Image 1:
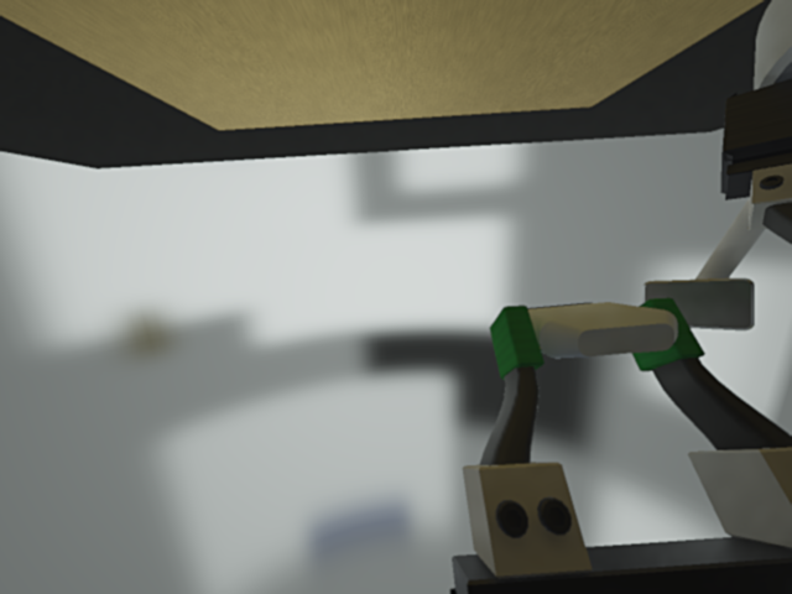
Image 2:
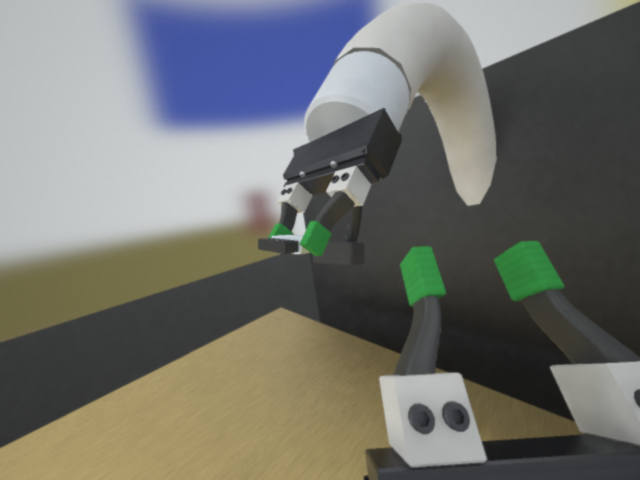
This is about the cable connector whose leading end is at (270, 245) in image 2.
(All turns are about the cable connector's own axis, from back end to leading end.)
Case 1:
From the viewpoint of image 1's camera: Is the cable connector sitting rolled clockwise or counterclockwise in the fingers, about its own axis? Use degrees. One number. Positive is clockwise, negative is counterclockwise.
-3

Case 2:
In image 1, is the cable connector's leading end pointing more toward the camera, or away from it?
away
